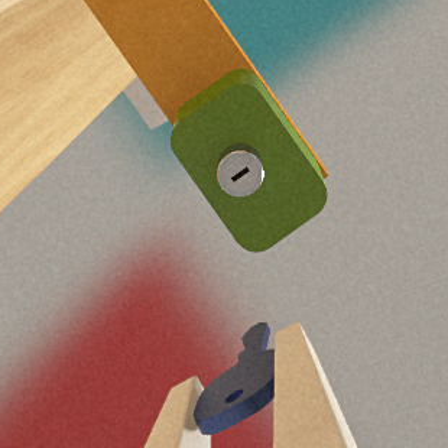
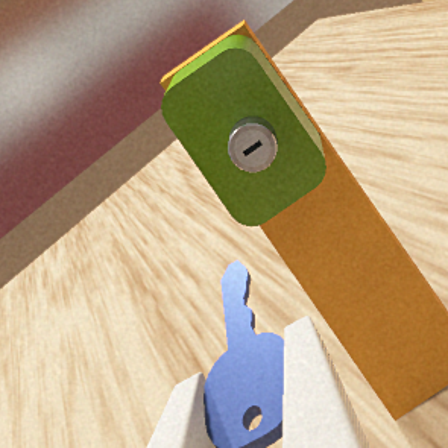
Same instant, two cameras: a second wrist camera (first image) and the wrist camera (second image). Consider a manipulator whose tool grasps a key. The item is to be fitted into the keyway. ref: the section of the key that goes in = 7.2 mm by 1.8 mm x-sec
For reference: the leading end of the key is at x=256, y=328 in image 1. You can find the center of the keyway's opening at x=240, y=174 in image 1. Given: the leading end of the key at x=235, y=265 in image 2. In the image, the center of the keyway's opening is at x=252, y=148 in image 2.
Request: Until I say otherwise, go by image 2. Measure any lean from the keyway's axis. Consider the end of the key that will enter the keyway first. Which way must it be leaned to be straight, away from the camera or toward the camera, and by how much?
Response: Away from the camera, 13.7°
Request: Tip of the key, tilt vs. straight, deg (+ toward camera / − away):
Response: 13.7°
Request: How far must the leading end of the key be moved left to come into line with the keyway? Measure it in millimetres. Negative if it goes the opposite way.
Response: -2.8
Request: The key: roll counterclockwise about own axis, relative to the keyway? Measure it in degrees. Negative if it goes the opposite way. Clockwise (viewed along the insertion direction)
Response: -7.3
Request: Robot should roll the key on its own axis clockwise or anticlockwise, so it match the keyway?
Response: anticlockwise
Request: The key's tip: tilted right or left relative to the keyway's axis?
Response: Left
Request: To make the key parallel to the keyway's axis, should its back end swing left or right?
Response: Left
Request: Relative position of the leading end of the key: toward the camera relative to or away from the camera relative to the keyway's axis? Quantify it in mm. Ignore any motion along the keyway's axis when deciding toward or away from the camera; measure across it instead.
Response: Toward, 3.9 mm
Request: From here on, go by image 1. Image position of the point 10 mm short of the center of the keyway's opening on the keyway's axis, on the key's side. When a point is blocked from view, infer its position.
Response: x=240, y=186
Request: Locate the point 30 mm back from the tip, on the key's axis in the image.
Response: x=241, y=389
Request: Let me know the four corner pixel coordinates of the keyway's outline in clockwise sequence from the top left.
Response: x=230, y=177, x=246, y=166, x=250, y=170, x=233, y=182
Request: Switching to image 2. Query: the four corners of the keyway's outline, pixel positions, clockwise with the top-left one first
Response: x=242, y=151, x=259, y=139, x=262, y=144, x=245, y=156
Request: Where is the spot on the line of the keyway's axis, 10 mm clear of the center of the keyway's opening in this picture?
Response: x=252, y=159
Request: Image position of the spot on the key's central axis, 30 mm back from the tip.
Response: x=251, y=391
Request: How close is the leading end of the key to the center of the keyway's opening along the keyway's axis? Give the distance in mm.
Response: 79.7 mm
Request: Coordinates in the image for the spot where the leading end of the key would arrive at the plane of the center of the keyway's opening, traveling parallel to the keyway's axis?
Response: x=245, y=136
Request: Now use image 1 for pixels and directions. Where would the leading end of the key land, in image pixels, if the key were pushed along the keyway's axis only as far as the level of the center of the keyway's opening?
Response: x=247, y=185
